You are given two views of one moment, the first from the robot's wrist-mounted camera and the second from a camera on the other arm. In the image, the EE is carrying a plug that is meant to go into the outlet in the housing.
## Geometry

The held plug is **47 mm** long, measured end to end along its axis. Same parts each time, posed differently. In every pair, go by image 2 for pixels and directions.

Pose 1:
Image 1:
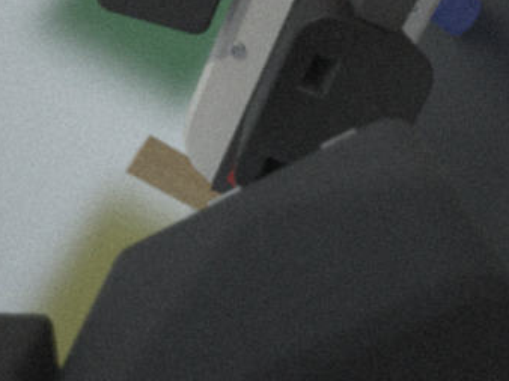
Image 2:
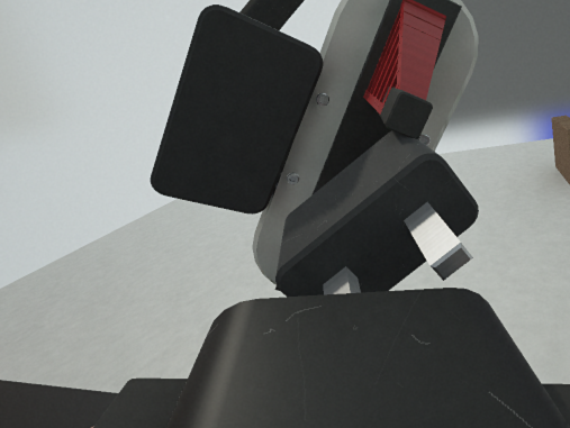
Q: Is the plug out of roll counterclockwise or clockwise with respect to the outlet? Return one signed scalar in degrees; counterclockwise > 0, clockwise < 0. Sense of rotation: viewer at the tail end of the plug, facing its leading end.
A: -39

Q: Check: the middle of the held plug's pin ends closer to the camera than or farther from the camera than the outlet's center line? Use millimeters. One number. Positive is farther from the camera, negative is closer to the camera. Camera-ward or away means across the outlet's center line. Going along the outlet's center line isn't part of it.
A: 2

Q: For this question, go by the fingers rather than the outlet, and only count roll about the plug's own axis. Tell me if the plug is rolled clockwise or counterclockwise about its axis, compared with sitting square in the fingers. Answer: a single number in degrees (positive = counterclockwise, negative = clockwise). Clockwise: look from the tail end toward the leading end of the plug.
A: 29

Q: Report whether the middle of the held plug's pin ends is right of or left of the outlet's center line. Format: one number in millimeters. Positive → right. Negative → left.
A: 5
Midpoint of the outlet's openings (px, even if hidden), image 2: (370, 332)
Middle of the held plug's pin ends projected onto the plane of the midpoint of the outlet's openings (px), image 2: (409, 334)

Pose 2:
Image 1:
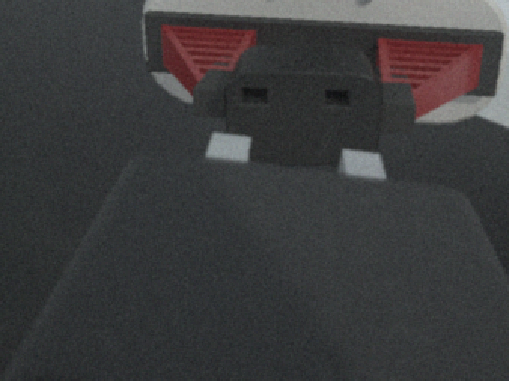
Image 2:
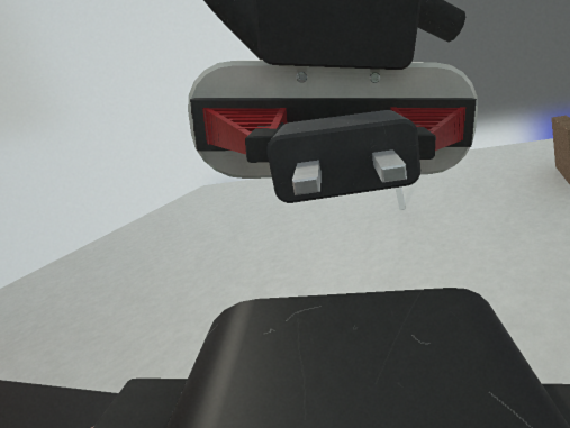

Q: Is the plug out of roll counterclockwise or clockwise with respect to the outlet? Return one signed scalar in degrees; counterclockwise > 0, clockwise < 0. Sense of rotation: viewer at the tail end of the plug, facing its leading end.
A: -7

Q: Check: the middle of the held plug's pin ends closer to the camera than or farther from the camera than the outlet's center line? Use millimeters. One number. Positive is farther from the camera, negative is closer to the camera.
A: -9

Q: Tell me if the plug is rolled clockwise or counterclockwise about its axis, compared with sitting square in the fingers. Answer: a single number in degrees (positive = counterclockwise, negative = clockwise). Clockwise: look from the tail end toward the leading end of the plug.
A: -7
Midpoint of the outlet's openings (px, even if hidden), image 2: (370, 332)
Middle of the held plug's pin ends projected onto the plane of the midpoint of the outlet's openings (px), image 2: (368, 278)

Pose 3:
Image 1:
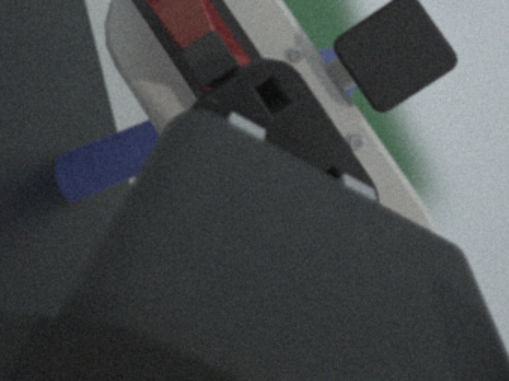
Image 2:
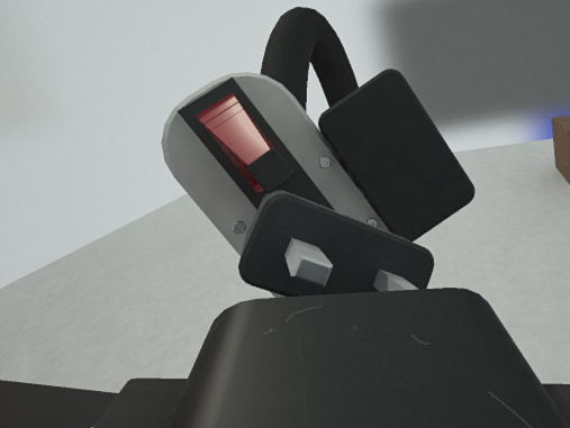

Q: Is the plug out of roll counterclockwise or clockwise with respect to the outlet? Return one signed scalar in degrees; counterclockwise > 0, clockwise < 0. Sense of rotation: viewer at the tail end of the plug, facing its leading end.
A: 26

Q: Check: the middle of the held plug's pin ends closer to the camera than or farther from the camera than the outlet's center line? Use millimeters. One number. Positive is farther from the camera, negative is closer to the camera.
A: 3

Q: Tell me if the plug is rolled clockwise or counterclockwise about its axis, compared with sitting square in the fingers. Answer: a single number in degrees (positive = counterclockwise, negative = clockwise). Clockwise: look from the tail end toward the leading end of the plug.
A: -30

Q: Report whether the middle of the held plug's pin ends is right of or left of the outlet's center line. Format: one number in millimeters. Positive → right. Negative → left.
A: 1
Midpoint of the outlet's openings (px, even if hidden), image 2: (370, 332)
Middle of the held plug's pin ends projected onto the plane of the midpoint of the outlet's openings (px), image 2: (378, 346)

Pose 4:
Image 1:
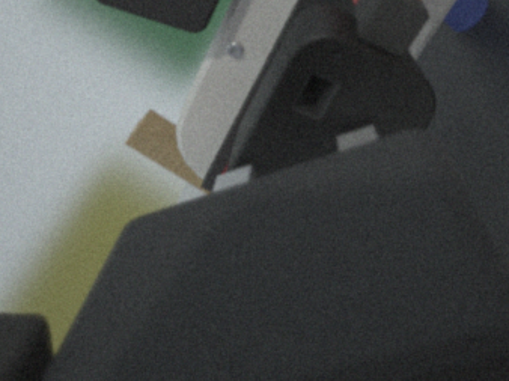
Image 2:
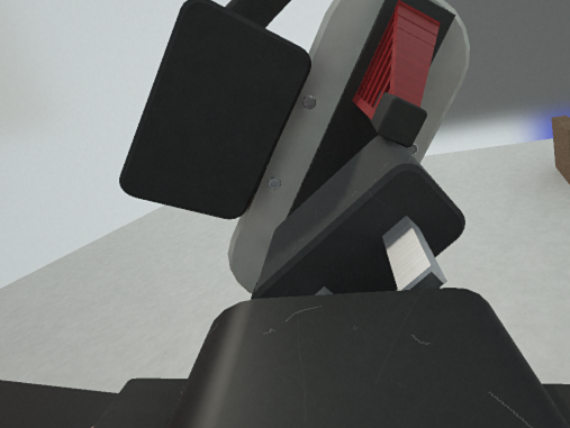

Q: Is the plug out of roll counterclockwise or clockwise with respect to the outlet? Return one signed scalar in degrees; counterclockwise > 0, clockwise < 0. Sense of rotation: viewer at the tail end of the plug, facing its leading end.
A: -43

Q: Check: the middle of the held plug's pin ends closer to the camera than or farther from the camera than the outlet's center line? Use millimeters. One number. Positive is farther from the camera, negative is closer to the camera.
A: 2

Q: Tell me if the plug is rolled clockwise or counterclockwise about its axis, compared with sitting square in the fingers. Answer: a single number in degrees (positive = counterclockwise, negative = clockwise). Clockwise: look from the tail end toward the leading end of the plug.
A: 22
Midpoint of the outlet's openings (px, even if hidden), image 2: (370, 332)
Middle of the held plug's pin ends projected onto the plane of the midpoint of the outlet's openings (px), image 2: (370, 344)

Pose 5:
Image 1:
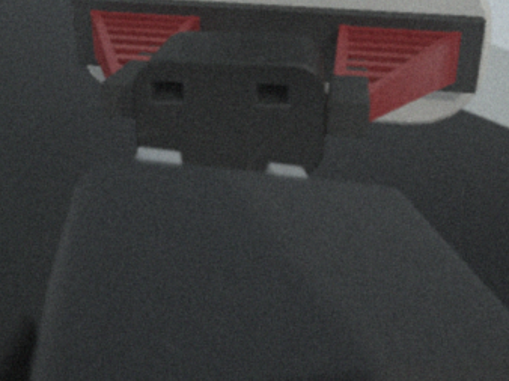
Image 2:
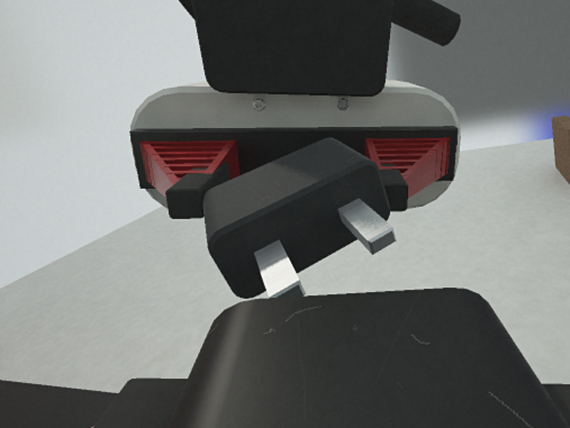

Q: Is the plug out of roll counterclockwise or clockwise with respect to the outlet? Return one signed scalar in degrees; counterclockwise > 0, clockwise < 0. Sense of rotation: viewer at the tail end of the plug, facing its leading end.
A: -18

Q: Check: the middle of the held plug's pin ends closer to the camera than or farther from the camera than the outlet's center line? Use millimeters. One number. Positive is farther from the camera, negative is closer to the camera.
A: 3

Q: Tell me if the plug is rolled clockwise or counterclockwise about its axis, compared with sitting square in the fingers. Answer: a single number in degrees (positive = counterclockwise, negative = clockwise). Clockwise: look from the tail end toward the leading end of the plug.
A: -18

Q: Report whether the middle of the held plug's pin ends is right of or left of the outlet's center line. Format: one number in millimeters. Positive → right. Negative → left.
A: -4
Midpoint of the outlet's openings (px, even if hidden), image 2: (370, 332)
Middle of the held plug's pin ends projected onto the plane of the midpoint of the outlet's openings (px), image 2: (342, 352)
